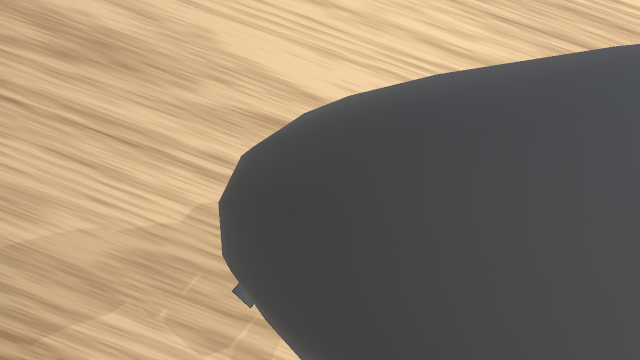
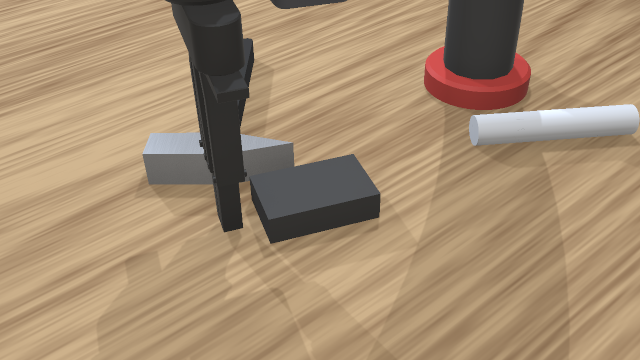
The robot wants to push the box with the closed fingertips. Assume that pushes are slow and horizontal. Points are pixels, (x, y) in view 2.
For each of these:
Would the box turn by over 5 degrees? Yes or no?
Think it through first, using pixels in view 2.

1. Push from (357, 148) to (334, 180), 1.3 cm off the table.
Center of mass: (314, 196)
Looking along the push, its line passes 0.7 cm left of the center of mass.
Pushing on the left turns it clockwise.
Answer: Yes
